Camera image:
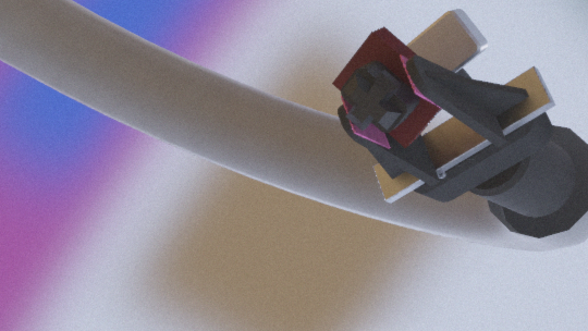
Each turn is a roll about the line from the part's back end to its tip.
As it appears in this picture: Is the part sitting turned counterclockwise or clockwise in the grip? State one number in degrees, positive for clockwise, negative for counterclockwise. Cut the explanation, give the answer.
-16
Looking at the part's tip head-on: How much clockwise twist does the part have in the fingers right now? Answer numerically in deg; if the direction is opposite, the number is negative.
-16
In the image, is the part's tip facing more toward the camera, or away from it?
Toward
